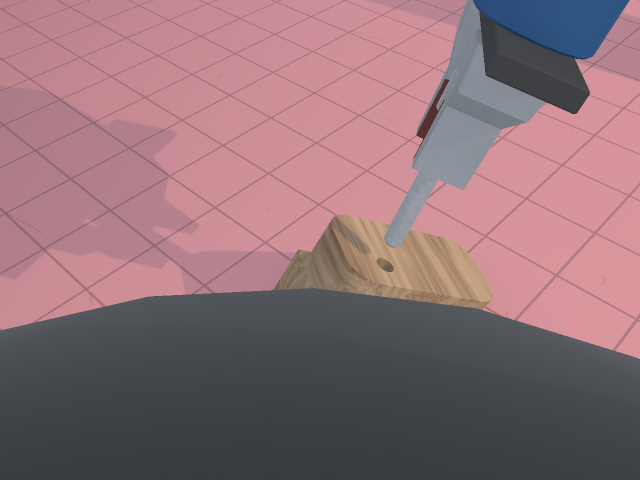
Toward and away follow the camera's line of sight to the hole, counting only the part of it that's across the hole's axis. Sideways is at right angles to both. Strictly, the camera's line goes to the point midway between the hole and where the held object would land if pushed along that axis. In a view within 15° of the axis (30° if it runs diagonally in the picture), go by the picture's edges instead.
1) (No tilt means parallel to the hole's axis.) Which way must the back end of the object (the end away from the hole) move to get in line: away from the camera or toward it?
Away from the camera
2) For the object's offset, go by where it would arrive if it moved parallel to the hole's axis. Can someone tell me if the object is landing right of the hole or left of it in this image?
It's landing left of it.
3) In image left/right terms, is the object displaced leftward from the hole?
Yes
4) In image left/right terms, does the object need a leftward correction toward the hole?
No
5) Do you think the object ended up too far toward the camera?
Yes
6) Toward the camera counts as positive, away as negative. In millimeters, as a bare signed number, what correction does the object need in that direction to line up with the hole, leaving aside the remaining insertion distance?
-2.1
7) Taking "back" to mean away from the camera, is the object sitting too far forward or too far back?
too far forward
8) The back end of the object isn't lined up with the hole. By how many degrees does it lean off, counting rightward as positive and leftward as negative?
-6°
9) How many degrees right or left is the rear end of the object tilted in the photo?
6° left.
